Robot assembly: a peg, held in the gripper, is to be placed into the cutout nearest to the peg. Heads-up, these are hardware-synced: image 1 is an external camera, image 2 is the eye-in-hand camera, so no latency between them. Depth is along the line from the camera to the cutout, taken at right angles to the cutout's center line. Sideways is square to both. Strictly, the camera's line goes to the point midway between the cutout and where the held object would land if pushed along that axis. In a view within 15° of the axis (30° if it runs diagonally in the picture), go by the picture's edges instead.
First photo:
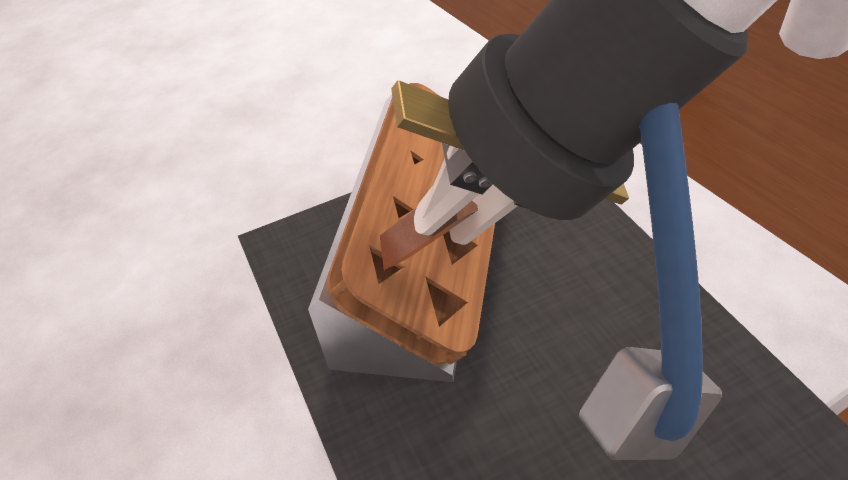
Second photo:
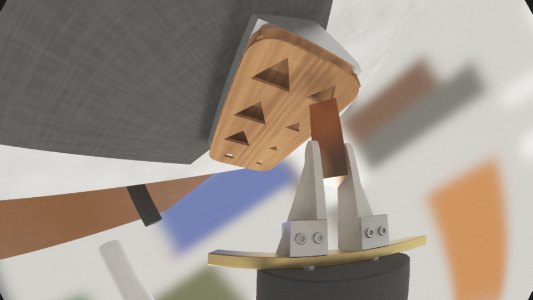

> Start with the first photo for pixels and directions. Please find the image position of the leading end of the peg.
(390, 254)
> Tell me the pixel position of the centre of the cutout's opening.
(384, 265)
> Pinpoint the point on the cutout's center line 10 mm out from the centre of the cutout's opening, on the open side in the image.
(395, 256)
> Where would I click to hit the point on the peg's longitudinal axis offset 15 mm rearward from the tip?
(407, 242)
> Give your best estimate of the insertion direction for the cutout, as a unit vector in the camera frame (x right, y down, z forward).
[-0.58, 0.48, 0.66]
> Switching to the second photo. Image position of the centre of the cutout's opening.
(324, 97)
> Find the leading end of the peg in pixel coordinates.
(324, 106)
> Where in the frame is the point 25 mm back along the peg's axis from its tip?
(328, 133)
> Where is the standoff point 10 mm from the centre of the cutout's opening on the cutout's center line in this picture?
(326, 107)
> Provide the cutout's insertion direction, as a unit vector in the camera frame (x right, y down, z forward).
[0.06, -0.88, 0.46]
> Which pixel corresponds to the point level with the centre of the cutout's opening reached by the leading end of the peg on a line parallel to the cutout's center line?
(323, 100)
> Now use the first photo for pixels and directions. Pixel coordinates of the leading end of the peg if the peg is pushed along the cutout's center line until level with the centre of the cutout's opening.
(383, 260)
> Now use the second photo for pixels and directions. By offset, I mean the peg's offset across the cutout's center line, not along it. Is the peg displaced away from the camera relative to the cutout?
Yes
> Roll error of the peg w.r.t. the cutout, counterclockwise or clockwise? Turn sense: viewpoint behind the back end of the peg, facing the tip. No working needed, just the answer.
clockwise
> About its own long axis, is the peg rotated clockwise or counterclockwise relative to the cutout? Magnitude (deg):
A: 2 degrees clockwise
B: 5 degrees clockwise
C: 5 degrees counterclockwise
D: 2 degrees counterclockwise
B
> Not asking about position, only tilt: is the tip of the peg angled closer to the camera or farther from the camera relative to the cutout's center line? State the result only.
farther
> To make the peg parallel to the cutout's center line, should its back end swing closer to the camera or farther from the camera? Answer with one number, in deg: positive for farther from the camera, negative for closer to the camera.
+4
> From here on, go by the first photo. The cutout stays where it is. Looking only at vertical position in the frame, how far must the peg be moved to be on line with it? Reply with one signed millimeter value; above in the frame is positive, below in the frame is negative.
-2.4 mm
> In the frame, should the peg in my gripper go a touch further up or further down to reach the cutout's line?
down
